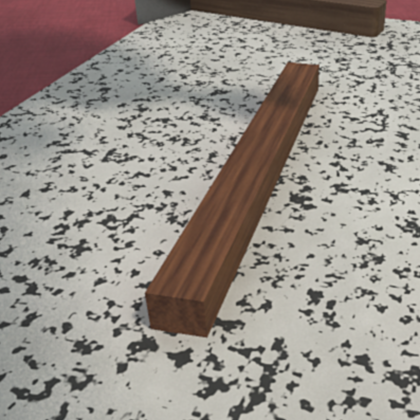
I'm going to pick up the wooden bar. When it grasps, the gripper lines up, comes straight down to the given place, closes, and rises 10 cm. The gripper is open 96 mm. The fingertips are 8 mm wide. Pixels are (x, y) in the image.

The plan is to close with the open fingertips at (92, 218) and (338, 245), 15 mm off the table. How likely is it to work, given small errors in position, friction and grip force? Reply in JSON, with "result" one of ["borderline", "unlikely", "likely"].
{"result": "borderline"}
